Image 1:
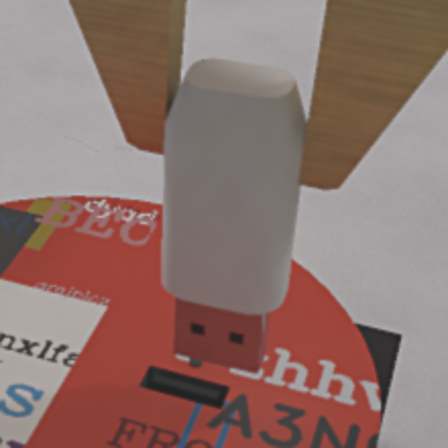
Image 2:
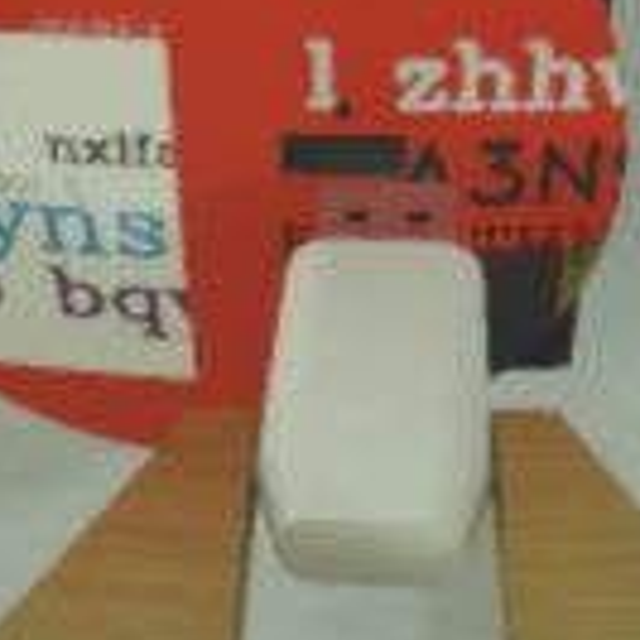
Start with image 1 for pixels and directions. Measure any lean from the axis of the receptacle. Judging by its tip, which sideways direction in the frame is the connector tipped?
Right
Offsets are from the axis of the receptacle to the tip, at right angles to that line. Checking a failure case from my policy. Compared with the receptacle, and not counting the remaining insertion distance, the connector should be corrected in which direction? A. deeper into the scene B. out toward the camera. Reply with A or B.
A
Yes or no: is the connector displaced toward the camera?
Yes
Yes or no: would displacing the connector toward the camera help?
No
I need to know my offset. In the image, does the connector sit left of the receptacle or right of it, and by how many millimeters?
Right of it, 4.4 mm
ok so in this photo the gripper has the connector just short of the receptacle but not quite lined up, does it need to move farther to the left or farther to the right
farther to the left
